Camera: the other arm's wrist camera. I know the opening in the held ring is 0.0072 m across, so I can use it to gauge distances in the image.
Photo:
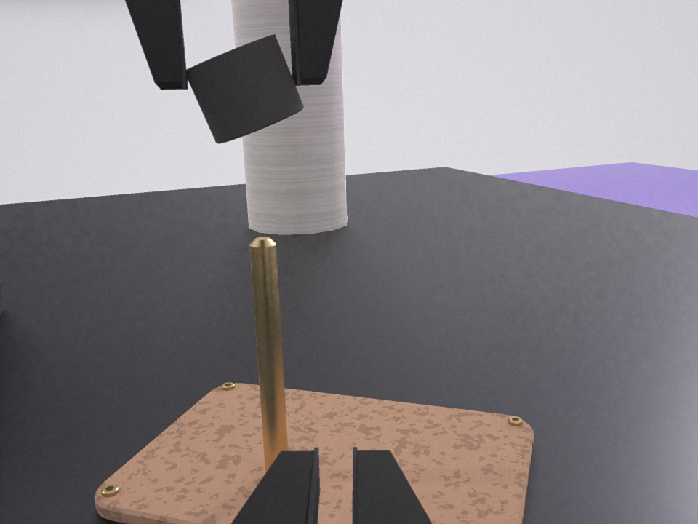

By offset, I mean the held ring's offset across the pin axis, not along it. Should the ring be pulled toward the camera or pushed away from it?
pushed
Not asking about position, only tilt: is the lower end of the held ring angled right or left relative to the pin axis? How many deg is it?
right, 20°
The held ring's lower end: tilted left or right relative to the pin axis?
right
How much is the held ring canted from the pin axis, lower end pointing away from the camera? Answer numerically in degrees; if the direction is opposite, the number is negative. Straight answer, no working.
1
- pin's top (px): [262, 238]
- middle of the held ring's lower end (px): [260, 125]
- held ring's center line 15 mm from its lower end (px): [231, 57]
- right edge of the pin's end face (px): [269, 238]
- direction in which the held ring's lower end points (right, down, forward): [0.36, 0.89, 0.29]
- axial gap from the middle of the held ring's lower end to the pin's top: 26.6 mm
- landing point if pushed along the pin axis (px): [268, 246]
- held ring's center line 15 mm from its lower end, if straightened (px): [255, 52]
